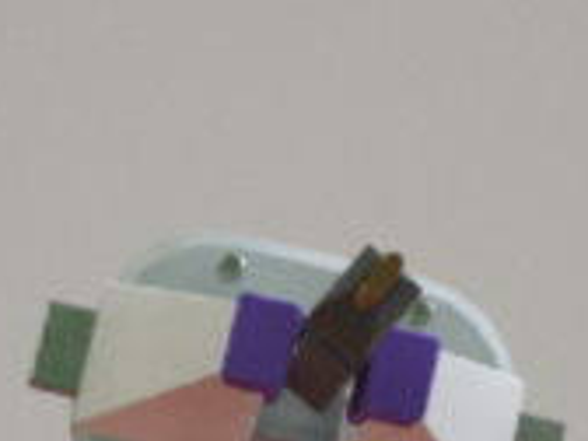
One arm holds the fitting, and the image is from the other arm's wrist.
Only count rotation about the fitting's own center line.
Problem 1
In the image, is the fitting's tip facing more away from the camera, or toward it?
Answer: toward

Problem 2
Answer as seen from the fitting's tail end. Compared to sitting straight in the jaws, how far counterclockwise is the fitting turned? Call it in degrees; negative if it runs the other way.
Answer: 27

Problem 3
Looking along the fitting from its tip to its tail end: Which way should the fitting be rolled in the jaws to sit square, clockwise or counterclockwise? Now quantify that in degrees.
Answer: 27° counterclockwise

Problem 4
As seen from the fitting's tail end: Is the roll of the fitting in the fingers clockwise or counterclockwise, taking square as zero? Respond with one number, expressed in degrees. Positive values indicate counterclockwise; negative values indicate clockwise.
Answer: 27
